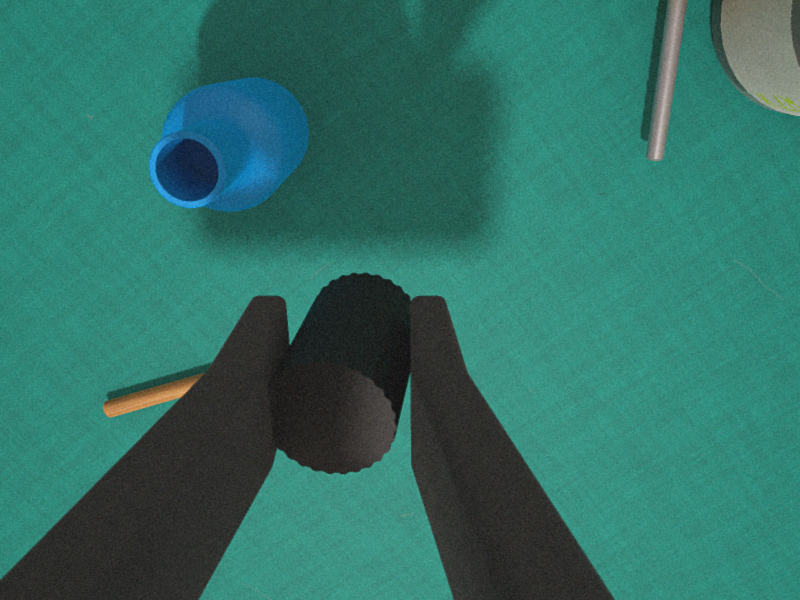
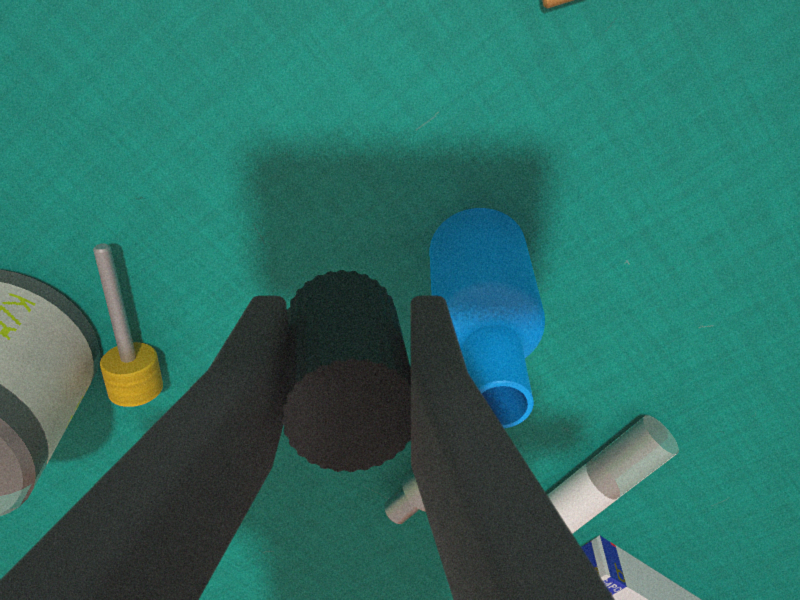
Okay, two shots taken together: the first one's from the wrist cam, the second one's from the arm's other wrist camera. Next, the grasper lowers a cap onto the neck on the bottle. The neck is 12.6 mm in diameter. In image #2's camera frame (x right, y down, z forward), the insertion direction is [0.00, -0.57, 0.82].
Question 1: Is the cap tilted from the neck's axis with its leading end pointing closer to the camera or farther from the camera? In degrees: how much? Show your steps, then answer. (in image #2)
Leading end at (342, 320)
20 mm back along its center line: (348, 385)
If it were straight, that would be at (331, 401)
The difference has a component of 13.5 px closer to the camera
At about 5.2 px/mm, that's 13.5 / 5.2 = 2.6 mm
Its tail end leans asin(2.6 / 20) = 7° that way, so its leading end points farther from the camera
So: Farther, 7 deg
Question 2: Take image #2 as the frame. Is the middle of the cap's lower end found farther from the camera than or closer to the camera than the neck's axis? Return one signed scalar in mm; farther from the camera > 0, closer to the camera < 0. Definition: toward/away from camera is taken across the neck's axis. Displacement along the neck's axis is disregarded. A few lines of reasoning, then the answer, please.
Image #2: leading end at (342, 320), neck at (501, 406)
Image #1: leading end at (365, 322), neck at (186, 170)
Let g be the gap along the axis, d the offset away from image #2's camera, and s the offset to the right in image #2
s ≈ -28.2 mm
In image #2 it looks -17.7 mm out along the axis: 0.69 g + 0.72 d + 0.1 s = -17.7
In image #1 it looks 35.3 mm across the axis (down is positive): -0.9 d - 0.43 s = 35.3
Solving: g = 5.3 mm, d = -25.7 mm
So: -25.7
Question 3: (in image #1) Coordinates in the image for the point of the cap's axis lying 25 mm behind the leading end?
(332, 408)
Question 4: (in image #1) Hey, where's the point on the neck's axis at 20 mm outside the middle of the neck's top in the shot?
(145, 193)
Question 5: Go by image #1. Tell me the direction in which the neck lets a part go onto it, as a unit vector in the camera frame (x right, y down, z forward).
[0.00, -0.33, 0.94]
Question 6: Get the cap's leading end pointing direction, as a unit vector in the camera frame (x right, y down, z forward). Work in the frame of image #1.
[0.13, -0.45, 0.88]
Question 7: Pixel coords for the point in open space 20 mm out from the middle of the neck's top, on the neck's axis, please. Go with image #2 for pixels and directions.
(513, 486)
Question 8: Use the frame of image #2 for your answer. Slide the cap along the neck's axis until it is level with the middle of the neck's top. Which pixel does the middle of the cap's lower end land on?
(344, 301)
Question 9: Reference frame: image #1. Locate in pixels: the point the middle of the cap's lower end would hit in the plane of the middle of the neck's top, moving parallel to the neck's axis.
(367, 311)
